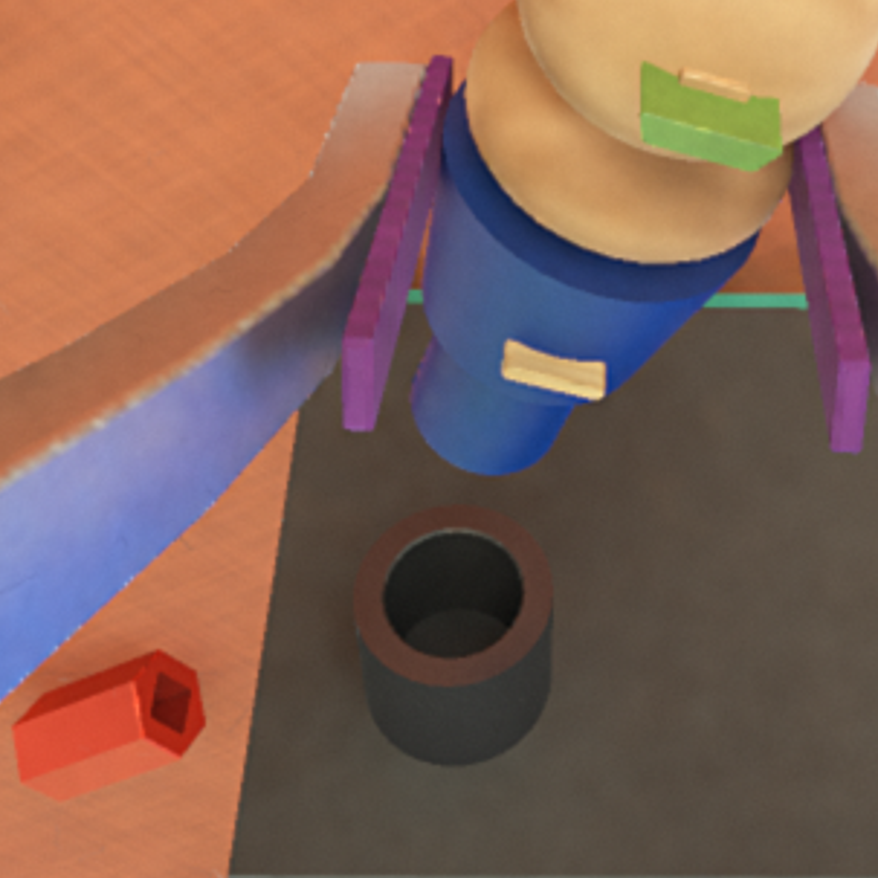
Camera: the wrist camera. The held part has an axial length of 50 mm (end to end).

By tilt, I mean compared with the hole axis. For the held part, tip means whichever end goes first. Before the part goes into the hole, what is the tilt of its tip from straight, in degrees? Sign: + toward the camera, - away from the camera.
-2°
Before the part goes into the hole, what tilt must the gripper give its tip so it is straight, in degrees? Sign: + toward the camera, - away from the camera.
+2°
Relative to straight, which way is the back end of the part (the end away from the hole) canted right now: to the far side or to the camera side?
Camera side
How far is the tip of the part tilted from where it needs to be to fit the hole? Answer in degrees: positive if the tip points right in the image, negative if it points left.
-17°
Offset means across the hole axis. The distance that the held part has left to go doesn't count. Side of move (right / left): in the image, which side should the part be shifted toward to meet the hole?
Left
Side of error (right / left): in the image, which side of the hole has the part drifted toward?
Right
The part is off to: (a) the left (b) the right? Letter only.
b
